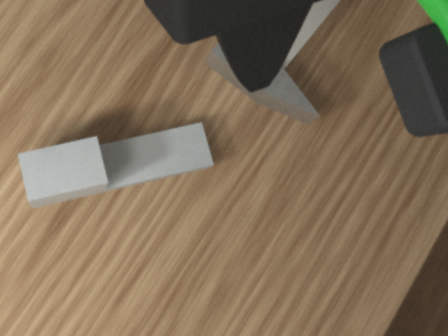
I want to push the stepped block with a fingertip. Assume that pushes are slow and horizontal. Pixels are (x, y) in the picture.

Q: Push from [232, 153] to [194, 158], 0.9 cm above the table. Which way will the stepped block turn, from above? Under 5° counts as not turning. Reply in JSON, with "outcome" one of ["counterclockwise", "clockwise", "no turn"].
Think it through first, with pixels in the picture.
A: In the picture, it goes mostly left.
The center of mass is at [90, 168].
The push's line passes through the center of mass.
Pushing left, through the center of mass, slides it with almost no turn.
Answer: {"outcome": "no turn"}
